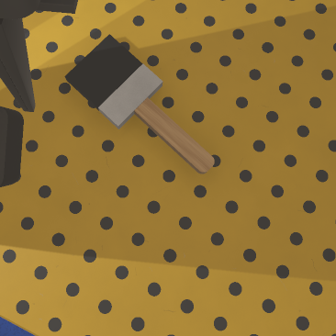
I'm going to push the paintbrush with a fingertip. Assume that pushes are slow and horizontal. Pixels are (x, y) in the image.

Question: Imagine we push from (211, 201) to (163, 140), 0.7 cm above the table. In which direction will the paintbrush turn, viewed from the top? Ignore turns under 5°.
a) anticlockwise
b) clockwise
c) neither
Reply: c
